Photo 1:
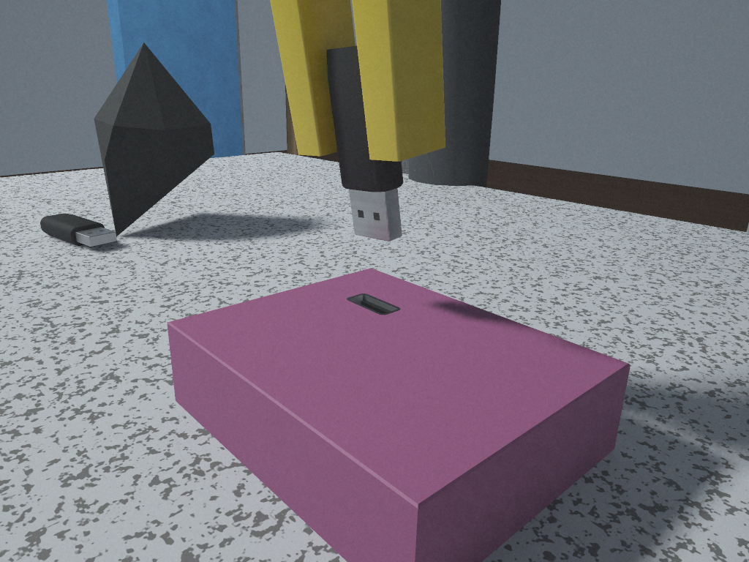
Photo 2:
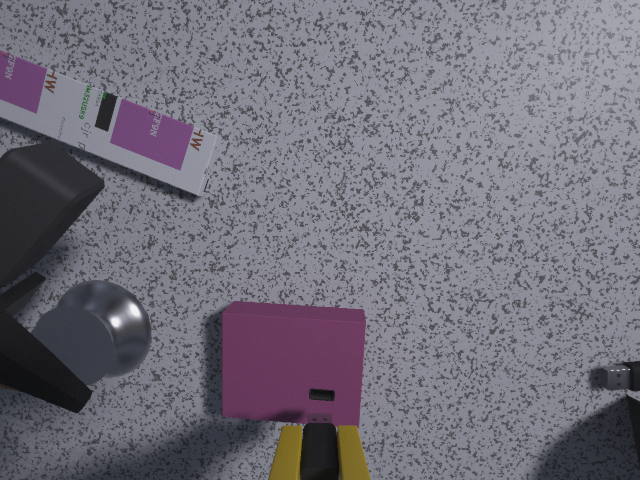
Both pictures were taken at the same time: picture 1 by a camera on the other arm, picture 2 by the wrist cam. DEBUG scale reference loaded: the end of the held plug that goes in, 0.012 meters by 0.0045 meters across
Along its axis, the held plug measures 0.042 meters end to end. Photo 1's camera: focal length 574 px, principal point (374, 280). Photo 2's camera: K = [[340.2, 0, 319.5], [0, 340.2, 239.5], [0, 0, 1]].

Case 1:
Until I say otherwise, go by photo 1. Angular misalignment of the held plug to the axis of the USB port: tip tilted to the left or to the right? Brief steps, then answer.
Tip at (378, 235)
30 mm back along its center line: (363, 105)
If it were straight, that would be at (381, 104)
The difference has a component of 18.1 px to the left
At about 4.54 px/mm, that's 18.1 / 4.54 = 4.0 mm
Its tail end leans asin(4.0 / 30) = 8° that way, so its tip points to the right
So: Right

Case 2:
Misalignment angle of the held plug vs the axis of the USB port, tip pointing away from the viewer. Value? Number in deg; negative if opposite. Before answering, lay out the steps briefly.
If it were straight, the held plug would be seen about 75° from end-on
It's seen about 73° from end-on
Its tail end leans 75 - 73 = 2° toward the viewer, so its tip points away from the viewer
So: 2
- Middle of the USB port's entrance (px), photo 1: (373, 303)
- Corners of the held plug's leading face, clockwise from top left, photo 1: (354, 234), (367, 229), (402, 236), (389, 242)
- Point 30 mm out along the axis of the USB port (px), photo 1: (375, 182)
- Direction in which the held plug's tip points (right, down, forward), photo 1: [0.11, 0.92, 0.37]
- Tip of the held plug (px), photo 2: (319, 417)
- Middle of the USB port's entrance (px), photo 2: (321, 394)
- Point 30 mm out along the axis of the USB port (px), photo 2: (317, 433)
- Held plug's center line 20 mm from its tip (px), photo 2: (319, 442)
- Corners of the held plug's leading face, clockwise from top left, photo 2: (307, 412), (331, 413), (331, 422), (307, 421)
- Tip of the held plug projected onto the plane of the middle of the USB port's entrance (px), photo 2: (321, 396)
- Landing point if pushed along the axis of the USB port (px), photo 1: (376, 302)
